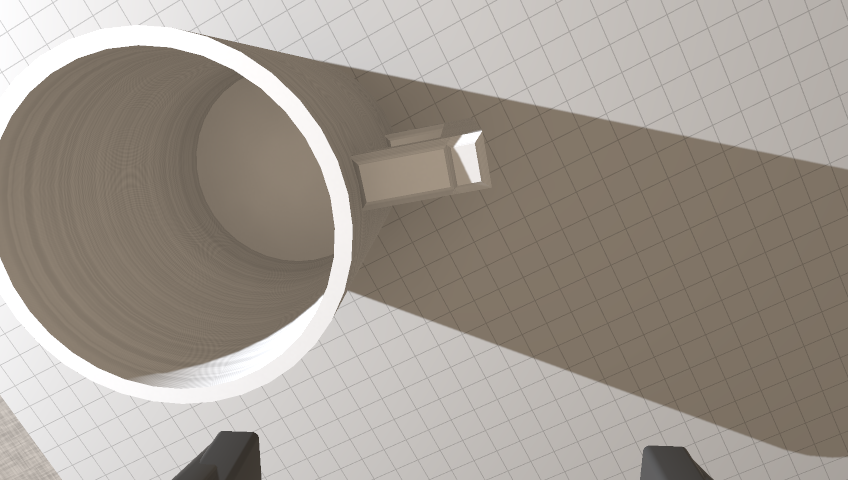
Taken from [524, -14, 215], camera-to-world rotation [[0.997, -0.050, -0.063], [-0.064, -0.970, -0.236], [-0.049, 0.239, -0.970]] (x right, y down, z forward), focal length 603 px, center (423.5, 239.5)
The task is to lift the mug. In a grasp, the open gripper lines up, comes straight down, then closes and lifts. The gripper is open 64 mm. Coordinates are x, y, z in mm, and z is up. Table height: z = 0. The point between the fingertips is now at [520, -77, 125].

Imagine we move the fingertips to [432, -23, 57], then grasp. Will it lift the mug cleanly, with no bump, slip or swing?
Yes

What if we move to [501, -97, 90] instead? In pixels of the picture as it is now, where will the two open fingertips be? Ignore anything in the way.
[239, 452] and [508, 462]

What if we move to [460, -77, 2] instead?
[209, 272] and [378, 275]

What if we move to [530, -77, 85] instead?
[359, 360] and [634, 368]

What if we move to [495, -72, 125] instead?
[117, 444] and [489, 457]

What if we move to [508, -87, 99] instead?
[253, 436] and [545, 446]
